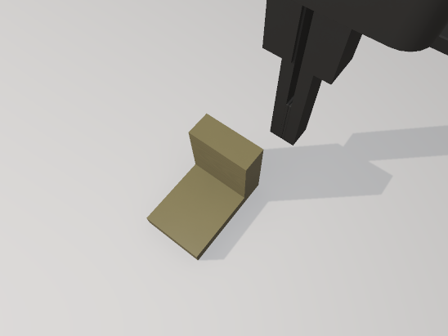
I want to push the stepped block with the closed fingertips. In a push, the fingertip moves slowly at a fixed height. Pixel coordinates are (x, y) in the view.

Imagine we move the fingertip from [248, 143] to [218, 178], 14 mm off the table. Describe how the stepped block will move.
It slides along with almost no turn.
